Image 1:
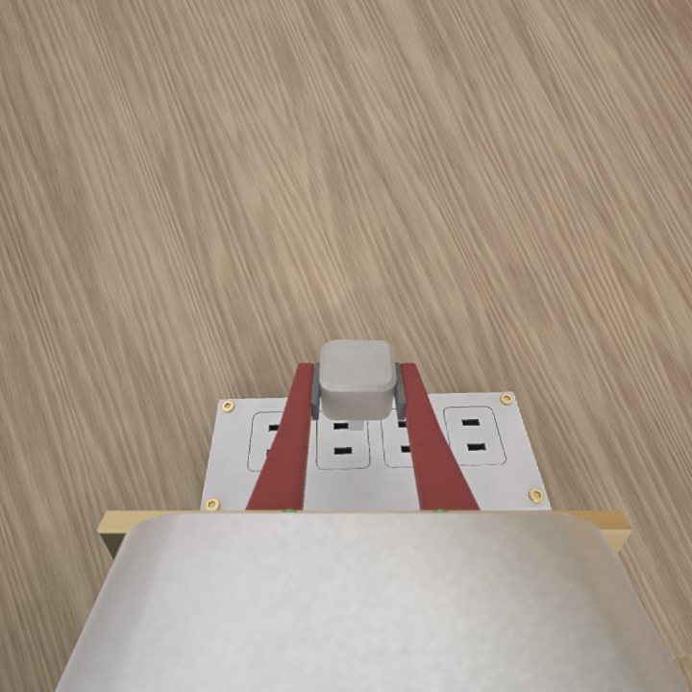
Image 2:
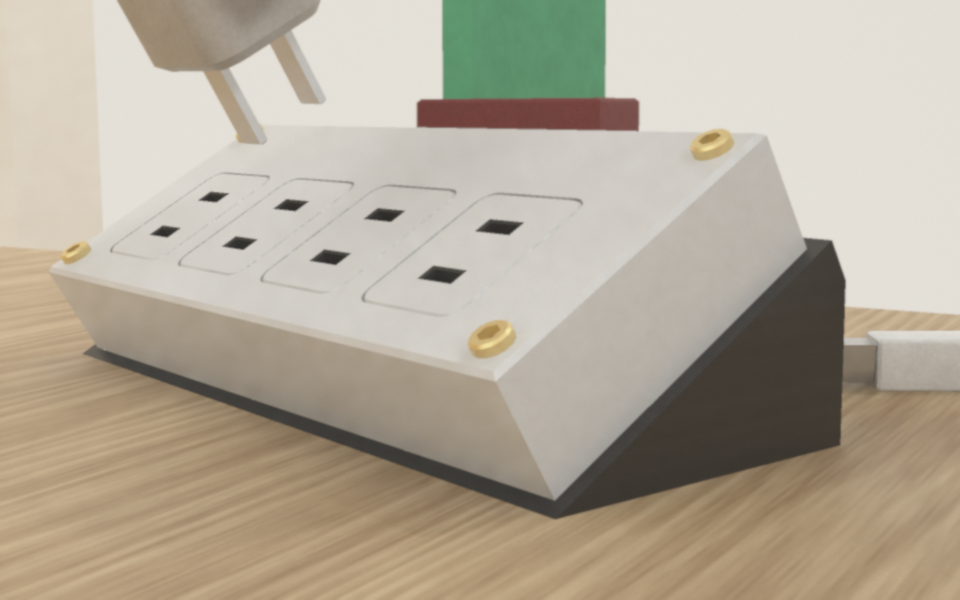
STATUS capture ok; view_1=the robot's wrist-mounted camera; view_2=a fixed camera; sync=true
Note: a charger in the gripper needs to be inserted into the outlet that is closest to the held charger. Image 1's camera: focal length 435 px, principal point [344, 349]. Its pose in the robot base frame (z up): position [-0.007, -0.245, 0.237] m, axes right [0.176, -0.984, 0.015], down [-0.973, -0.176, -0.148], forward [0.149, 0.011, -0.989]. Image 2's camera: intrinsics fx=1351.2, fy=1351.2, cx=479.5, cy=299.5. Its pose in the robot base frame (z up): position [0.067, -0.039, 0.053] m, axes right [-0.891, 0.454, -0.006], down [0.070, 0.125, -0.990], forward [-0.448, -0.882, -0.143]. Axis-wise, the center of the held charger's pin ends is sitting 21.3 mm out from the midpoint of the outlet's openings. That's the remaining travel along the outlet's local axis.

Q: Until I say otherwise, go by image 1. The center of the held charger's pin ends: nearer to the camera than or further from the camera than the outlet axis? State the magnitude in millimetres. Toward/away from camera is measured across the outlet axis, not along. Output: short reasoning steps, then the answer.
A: Image 1: tip at [355, 416], outlet at [342, 438]
Image 2: tip at [285, 122], outlet at [357, 235]
Let g be the gap along the axis, d the offset away from image 1's camera, and s the offset to the right in image 1
s ≈ 5.6 mm
In image 1 it looks 9.1 mm out along the axis: 0.46 g + 0.89 d - 0.03 s = 9.1
In image 2 it looks 21.8 mm out along the axis: 0.93 g - 0.15 d + 0.33 s = 21.8
Solving: g = 21.4 mm, d = -0.6 mm
Final answer: Nearer, 0.6 mm
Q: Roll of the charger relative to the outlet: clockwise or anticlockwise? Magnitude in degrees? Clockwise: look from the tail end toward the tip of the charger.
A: Clockwise, 2 degrees
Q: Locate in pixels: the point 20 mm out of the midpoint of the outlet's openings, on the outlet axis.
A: [342, 416]
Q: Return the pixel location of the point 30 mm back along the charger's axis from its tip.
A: [357, 375]
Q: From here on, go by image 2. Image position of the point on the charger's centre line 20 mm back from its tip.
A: [227, 12]
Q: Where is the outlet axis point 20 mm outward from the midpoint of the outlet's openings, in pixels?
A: [303, 132]
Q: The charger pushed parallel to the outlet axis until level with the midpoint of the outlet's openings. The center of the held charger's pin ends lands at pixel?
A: [342, 230]
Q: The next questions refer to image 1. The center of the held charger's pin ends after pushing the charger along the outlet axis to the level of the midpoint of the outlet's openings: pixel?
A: [354, 439]
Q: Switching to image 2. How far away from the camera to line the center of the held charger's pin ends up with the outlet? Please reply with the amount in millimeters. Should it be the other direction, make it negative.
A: -5.3
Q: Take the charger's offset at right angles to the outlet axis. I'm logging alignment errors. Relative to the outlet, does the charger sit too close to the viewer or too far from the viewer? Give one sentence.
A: It sits too far from the viewer.
